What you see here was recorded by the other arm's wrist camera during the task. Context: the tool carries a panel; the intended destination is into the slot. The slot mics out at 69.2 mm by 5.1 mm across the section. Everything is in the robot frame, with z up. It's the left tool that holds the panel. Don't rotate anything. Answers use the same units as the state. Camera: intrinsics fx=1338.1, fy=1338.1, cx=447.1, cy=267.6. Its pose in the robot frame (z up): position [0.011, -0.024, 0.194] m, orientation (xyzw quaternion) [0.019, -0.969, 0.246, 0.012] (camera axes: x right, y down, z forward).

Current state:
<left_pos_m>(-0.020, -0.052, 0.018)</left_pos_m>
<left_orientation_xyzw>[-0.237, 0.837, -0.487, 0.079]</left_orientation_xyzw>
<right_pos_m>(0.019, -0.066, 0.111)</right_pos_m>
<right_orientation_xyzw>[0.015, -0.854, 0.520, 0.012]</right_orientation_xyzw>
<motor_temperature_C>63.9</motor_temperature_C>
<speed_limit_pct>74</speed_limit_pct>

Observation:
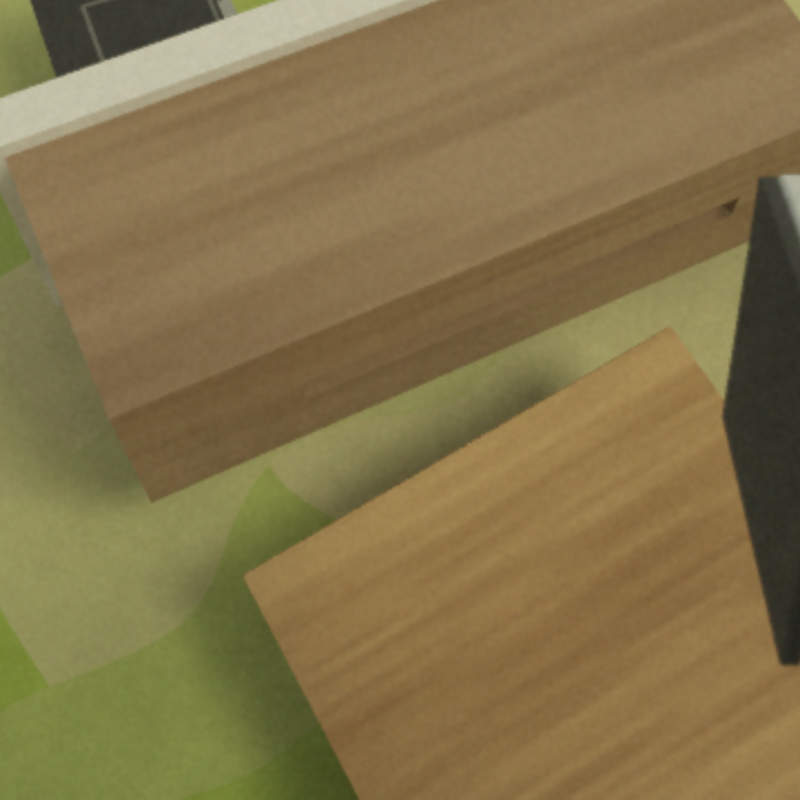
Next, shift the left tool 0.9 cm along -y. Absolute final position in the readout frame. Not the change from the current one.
(-0.020, -0.061, 0.018)
